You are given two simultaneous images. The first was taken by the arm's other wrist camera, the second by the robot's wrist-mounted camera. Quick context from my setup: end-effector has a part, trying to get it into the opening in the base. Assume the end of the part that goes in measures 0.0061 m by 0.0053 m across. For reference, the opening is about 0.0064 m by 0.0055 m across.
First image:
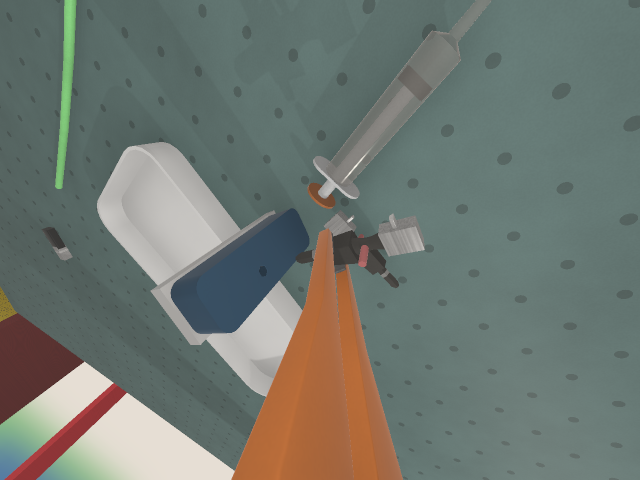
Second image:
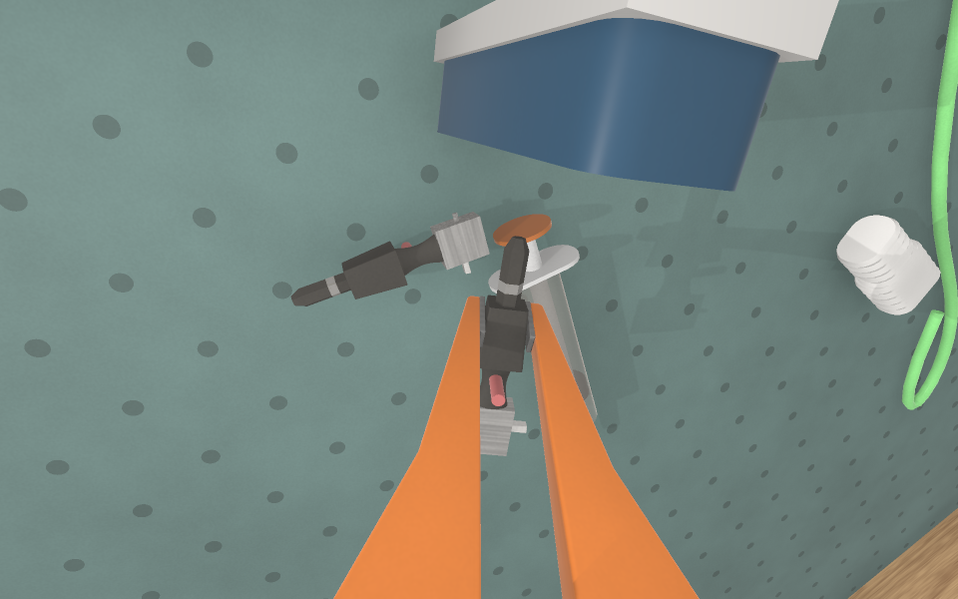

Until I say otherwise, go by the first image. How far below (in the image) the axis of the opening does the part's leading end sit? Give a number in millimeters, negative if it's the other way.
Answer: -2.6
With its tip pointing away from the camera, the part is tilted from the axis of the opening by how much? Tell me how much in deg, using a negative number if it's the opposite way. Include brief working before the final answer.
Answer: Tip at (297, 258)
50 mm back along its center line: (394, 238)
If it were straight, that would be at (394, 238)
The difference has a component of 0.0 px farther from the camera
At about 0.57 px/mm, that's 0.0 / 0.57 = 0.0 mm
Its back end leans asin(0.0 / 50) = 0° that way
So: 0
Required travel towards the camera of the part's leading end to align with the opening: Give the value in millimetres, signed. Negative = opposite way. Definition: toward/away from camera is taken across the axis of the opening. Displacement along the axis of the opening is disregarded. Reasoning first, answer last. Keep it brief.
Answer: The first image: tip at (297, 258), opening at (263, 271)
The second image: tip at (518, 237), opening at (545, 154)
Let g be the gap along the axis, d the offset away from the first image's camera, and s the offset downward in the first image
s ≈ -2.6 mm
In the first image it looks 17.5 mm out along the axis: 0.72 g + 0.69 d + 0.01 s = 17.5
In the second image it looks 19.0 mm out along the axis: 1.0 g - 0.03 d + 0.03 s = 19.0
Solving: g = 19.2 mm, d = 5.3 mm
So: +5.3
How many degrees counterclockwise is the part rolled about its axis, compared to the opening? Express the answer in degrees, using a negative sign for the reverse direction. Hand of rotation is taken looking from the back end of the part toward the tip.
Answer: +17
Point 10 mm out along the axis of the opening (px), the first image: (277, 268)
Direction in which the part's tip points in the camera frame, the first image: [-0.85, 0.21, 0.49]
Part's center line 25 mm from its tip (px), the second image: (502, 333)
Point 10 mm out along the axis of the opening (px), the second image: (536, 202)
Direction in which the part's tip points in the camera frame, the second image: [0.14, -0.92, -0.35]
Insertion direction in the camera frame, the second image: [0.14, -0.92, -0.35]
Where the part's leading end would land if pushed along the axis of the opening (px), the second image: (533, 151)
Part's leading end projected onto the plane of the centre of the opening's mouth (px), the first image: (269, 264)
